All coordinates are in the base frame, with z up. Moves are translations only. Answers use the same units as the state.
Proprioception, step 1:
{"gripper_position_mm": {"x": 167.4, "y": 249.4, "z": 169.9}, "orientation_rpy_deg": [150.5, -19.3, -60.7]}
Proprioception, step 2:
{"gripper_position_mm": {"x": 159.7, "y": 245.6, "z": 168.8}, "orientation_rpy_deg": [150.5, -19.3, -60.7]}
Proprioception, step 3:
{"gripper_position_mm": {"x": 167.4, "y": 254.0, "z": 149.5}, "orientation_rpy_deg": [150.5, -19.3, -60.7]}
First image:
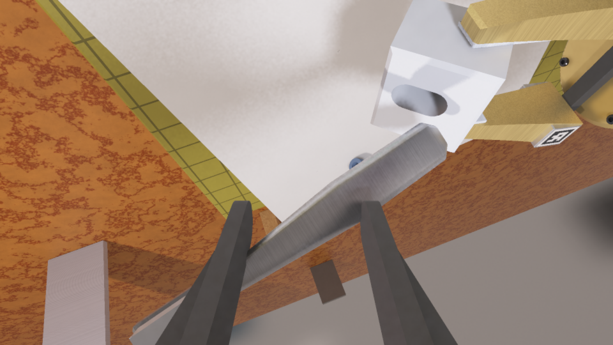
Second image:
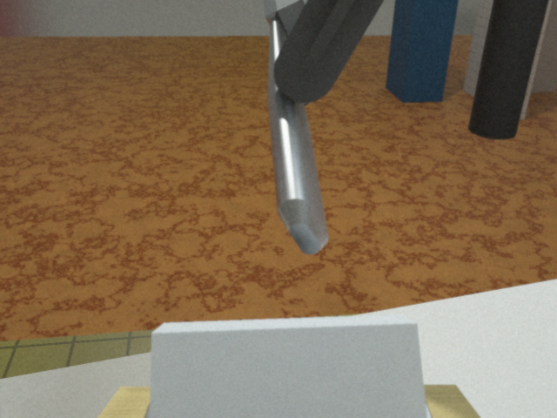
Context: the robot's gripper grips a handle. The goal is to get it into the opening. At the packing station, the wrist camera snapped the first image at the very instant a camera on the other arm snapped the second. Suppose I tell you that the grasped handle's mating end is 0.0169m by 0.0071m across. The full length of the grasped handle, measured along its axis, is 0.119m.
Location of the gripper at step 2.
{"x": 159.7, "y": 245.6, "z": 168.8}

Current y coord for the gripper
254.0 mm
